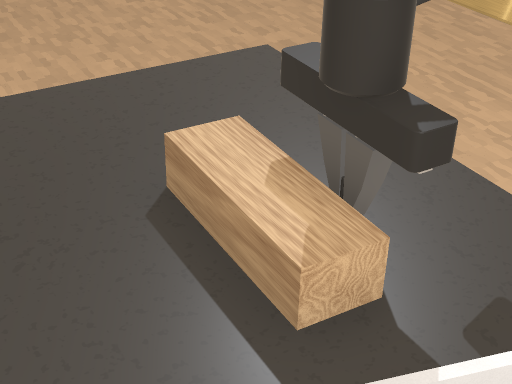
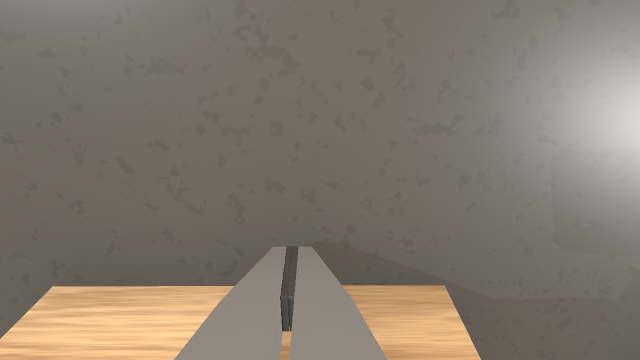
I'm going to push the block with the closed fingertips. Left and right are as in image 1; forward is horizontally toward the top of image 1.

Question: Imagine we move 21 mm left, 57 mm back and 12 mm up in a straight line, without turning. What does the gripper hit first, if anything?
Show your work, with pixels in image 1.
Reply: Path of the gripper's tip: (348, 213) to (325, 246)
Height above the table: 14 mm to 27 mm
After 21 mm, a finger hits the block at (318, 179).
Answer: The block
